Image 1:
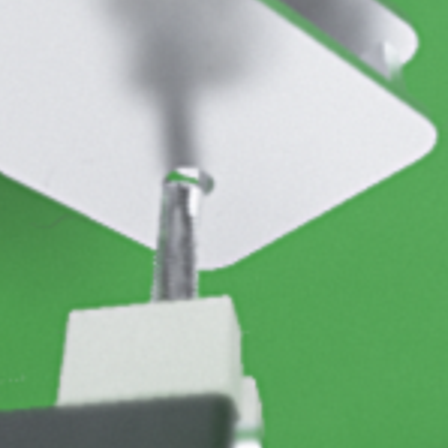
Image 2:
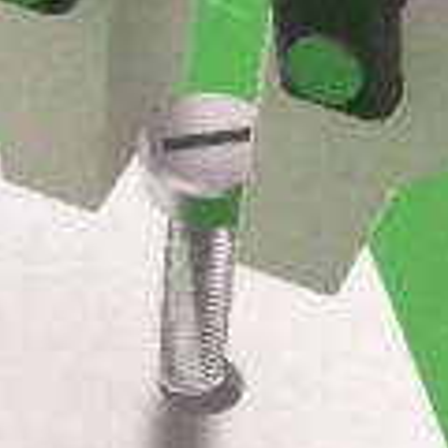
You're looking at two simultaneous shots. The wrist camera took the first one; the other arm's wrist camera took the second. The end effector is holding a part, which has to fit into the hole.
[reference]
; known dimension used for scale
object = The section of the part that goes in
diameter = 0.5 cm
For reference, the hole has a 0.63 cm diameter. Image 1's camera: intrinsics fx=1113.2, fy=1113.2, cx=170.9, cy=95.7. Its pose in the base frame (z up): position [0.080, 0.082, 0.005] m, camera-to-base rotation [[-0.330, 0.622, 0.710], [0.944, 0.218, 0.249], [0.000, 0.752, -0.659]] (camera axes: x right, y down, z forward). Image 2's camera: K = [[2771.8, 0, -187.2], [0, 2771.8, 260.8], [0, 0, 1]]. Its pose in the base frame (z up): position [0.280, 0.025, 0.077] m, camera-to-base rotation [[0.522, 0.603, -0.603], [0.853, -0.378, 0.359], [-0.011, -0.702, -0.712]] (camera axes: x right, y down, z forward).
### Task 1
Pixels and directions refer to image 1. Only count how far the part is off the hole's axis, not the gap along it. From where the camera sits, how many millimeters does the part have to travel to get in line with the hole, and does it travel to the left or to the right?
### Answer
0.7 mm, to the right
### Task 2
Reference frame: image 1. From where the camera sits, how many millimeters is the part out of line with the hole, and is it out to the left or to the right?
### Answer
0.7 mm, to the left
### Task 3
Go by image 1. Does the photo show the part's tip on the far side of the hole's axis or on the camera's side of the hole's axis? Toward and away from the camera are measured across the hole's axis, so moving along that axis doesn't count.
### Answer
camera's side
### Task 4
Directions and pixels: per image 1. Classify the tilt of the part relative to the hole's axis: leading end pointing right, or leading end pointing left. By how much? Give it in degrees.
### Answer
4 deg right
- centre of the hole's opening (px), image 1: (188, 184)
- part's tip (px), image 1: (181, 192)
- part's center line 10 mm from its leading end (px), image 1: (176, 266)
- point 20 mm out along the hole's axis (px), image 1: (189, 337)
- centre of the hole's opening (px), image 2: (201, 382)
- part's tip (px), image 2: (190, 369)
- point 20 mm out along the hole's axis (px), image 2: (227, 185)
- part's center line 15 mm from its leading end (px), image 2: (202, 231)
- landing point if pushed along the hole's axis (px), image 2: (188, 384)
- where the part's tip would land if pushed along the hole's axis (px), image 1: (181, 181)
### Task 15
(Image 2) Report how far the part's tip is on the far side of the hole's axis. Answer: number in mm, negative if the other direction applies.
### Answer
-0.4
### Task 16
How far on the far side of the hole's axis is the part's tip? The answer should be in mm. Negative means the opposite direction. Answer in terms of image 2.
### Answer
-0.4
